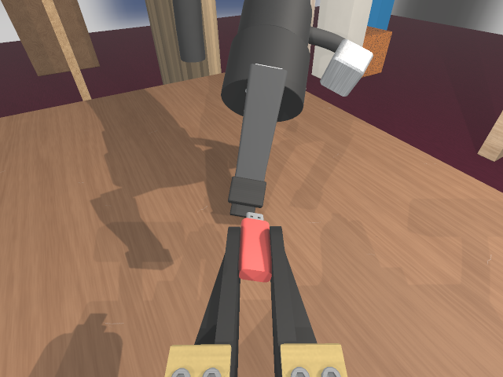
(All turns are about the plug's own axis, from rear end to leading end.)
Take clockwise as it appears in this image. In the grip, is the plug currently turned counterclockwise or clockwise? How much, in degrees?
clockwise, 12 deg
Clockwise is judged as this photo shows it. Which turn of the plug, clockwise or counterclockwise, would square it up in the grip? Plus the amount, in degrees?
counterclockwise, 12 deg
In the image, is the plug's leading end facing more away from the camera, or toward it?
away
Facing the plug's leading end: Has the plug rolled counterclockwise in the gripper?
yes
